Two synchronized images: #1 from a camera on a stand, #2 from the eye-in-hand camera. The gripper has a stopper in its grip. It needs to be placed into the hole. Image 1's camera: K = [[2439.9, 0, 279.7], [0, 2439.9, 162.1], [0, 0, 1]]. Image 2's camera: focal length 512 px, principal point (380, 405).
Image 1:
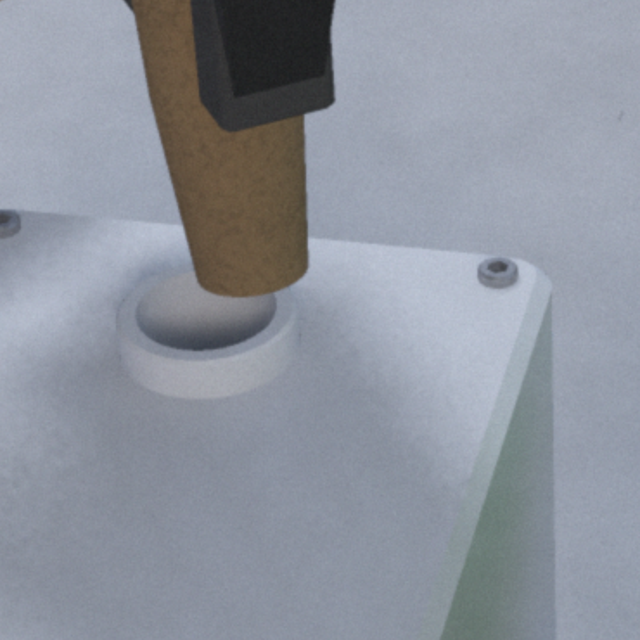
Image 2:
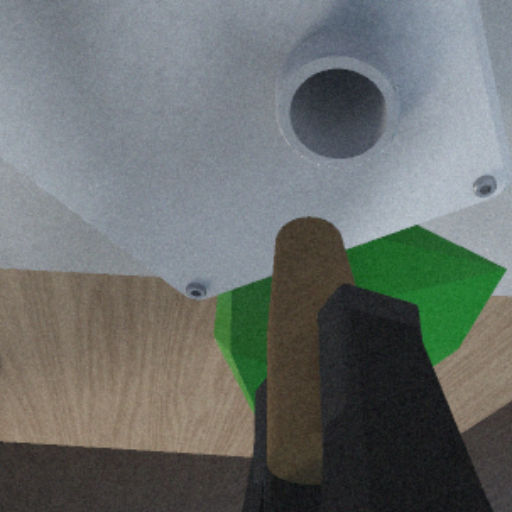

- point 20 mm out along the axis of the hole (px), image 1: (188, 138)
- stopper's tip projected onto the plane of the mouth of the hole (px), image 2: (307, 186)
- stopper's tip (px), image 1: (252, 270)
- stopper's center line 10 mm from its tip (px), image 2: (313, 291)
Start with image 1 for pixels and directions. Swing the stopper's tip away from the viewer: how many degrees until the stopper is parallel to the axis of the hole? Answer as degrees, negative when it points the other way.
7
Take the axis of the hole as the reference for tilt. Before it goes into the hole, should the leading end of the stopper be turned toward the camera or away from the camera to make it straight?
away
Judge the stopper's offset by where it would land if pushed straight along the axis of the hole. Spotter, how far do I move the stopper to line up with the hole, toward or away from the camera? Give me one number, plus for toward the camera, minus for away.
-12.7 mm
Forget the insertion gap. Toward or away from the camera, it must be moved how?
Away from the camera
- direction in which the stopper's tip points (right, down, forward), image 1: [0.12, 0.90, 0.41]
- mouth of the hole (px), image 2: (339, 117)
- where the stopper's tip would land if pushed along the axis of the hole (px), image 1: (262, 378)
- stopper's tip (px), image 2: (309, 244)
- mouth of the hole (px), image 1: (206, 309)
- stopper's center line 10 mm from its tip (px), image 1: (238, 174)
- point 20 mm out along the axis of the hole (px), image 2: (346, 222)
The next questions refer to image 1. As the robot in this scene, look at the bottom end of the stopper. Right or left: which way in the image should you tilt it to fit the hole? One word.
left
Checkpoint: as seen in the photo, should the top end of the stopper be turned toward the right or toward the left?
right
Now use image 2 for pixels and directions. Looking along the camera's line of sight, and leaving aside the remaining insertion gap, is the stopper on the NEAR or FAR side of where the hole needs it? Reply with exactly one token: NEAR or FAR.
FAR
